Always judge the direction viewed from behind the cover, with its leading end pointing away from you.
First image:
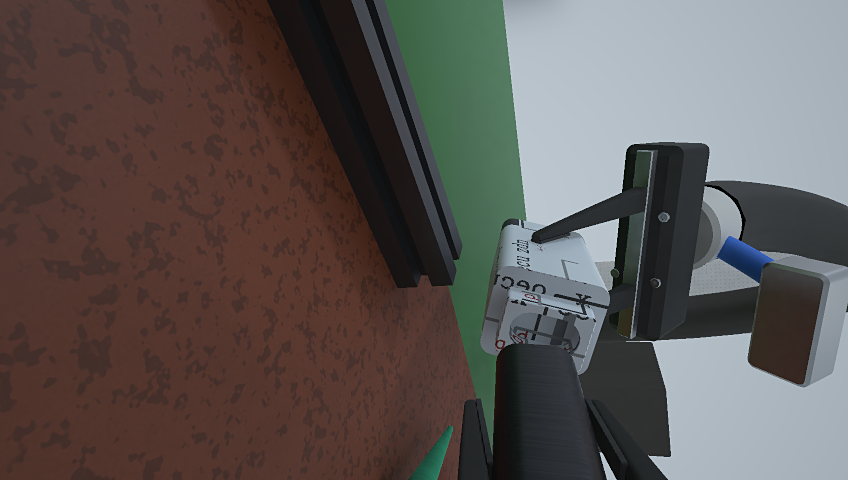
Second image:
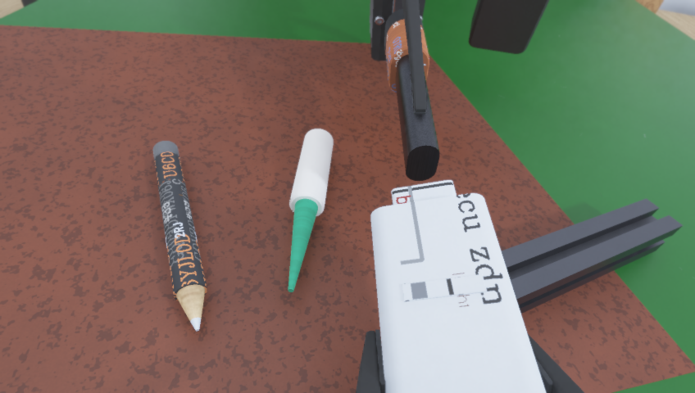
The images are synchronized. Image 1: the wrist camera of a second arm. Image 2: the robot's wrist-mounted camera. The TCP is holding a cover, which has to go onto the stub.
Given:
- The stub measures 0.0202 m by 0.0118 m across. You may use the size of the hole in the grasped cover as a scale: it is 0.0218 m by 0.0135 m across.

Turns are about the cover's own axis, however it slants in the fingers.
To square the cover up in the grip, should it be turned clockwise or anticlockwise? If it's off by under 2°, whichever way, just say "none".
Clockwise
